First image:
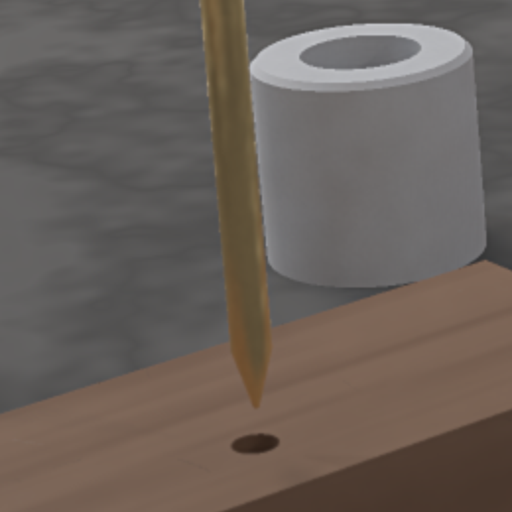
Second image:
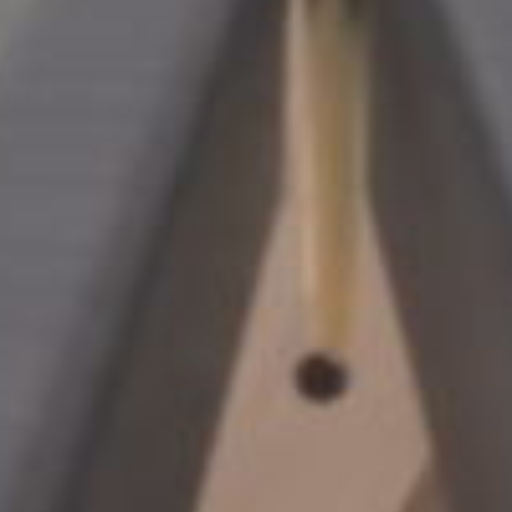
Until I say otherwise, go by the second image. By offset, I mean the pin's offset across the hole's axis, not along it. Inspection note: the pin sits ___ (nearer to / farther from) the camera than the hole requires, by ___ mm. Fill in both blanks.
Nearer to, 1 mm
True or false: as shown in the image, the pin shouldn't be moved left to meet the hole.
False
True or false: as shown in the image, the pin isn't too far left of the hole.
True
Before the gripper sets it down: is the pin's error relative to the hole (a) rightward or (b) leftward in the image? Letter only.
a
